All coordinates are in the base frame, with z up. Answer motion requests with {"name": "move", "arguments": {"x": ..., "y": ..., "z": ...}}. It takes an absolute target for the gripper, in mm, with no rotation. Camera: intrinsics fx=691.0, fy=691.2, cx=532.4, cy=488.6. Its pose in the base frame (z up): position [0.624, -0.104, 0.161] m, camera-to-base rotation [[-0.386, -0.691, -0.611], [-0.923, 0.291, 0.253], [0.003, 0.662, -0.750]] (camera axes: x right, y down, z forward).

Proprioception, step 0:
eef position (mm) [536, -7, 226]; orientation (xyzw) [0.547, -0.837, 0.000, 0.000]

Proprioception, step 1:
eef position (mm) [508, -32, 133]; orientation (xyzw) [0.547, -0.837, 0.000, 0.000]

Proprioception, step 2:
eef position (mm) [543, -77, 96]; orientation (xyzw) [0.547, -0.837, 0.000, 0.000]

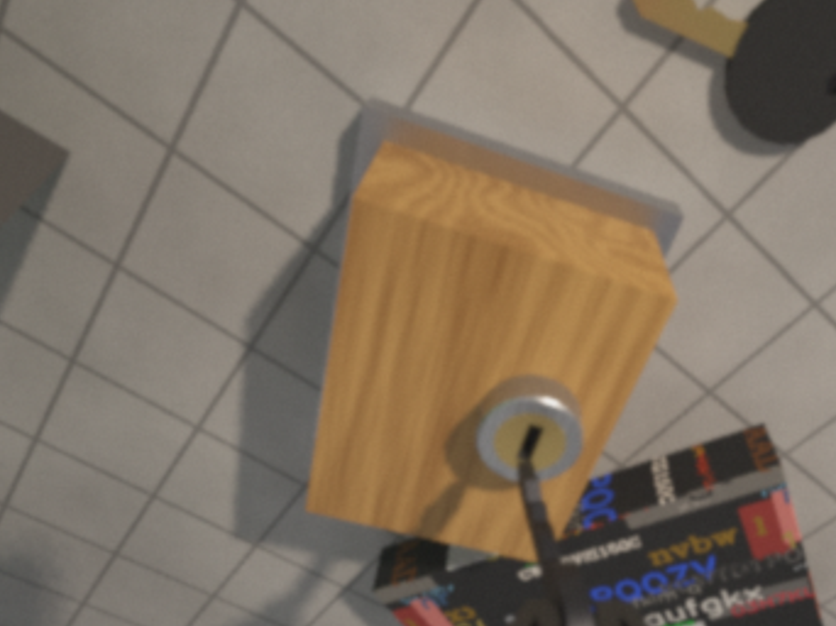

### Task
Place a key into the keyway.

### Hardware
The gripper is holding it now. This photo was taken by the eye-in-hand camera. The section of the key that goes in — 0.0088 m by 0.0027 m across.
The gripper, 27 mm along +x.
{"name": "move", "arguments": {"x": 570, "y": -77, "z": 96}}

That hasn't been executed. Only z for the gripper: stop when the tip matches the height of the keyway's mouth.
{"name": "move", "arguments": {"x": 543, "y": -77, "z": 90}}
